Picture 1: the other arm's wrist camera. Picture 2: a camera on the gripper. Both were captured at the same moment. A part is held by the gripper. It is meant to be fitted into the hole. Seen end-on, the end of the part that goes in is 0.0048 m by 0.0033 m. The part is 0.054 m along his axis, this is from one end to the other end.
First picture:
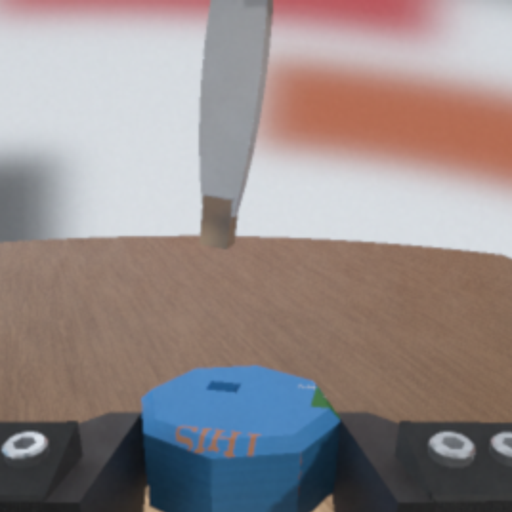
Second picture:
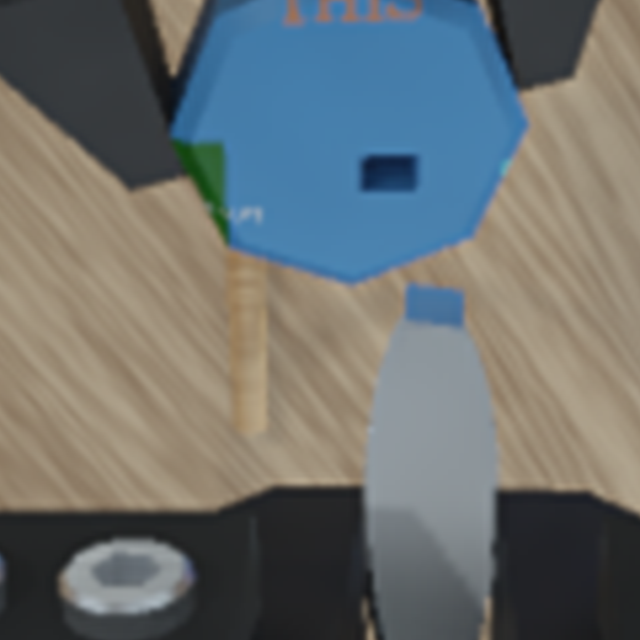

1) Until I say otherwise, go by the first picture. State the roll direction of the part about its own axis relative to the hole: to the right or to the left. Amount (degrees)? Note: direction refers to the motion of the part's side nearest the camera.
Can't tell exactly from this view: somewhere between 23 deg left and 6 deg right. I'd look again from closer, or from another side.
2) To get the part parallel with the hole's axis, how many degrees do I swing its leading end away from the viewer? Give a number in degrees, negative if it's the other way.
-9
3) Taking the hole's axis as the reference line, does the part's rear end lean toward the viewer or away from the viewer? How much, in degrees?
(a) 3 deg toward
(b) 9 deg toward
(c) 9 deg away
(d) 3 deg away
b
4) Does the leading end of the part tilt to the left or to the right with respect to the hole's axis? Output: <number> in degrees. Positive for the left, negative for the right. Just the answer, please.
5
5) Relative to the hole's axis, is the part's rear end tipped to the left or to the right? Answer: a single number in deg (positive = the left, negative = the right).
-5
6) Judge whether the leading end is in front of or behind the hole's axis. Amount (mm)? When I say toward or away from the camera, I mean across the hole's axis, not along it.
Behind, 0.7 mm
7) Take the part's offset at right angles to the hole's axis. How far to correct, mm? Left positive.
-1.2 mm
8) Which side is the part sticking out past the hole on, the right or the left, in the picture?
left
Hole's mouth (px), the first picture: (223, 386)
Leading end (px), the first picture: (217, 244)
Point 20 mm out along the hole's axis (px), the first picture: (224, 275)
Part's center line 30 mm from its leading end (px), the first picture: (235, 60)
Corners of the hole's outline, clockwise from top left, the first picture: (211, 380), (241, 383), (236, 392), (205, 389)
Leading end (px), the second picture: (432, 303)
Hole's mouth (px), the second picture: (389, 173)
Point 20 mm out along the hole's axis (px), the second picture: (410, 271)
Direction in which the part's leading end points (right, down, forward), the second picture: [0.02, -0.56, 0.83]
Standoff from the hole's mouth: 25.1 mm
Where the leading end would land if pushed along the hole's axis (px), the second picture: (402, 176)
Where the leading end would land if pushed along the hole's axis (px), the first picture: (217, 385)
